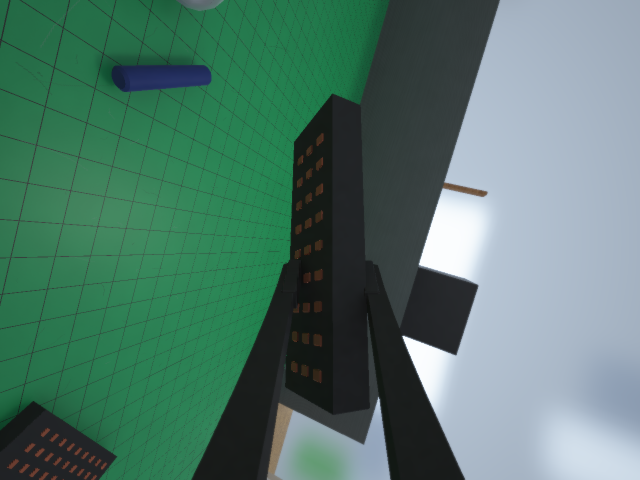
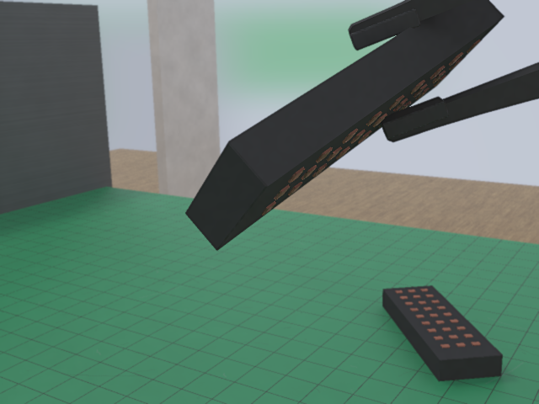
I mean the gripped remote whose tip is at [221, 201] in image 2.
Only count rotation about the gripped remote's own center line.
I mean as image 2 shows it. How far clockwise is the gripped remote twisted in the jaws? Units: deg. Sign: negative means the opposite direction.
-30.3
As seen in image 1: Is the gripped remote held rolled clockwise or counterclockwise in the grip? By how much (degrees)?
Clockwise, 30.3 degrees
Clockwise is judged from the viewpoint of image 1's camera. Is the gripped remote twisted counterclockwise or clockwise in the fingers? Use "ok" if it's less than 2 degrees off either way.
Clockwise
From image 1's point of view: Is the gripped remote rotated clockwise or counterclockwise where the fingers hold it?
Clockwise
